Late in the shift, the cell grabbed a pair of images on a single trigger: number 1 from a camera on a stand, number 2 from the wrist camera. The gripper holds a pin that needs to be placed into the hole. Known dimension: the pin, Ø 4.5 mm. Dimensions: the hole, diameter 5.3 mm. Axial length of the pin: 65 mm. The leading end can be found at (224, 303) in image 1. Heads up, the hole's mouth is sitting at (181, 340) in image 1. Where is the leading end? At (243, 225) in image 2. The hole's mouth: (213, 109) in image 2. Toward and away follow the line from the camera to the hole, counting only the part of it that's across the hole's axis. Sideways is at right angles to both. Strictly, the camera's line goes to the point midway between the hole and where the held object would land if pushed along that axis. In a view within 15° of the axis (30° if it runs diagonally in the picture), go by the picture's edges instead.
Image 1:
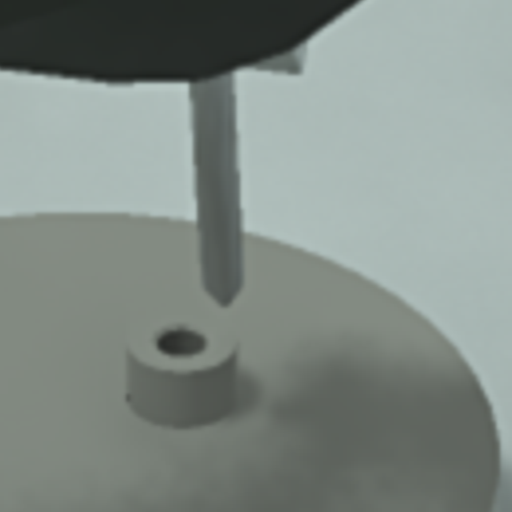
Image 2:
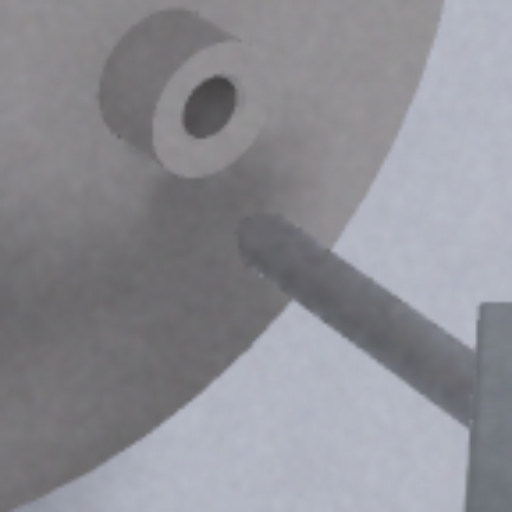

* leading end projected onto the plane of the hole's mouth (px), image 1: (224, 365)
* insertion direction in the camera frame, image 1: [0.06, 0.85, 0.52]
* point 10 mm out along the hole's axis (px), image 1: (181, 260)
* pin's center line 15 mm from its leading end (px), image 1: (217, 182)
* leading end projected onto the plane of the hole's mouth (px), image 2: (183, 184)

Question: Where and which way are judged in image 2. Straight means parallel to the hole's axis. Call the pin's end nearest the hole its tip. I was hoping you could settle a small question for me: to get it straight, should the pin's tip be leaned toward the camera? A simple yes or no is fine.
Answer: Yes

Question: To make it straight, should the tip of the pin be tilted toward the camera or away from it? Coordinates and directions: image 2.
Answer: The tip should be tilted 3° toward the camera.

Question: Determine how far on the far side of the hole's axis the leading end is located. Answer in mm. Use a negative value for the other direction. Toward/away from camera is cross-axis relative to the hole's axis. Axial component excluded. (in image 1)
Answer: -4.7

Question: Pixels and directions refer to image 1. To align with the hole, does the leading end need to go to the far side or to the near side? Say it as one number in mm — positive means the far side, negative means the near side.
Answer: 4.7
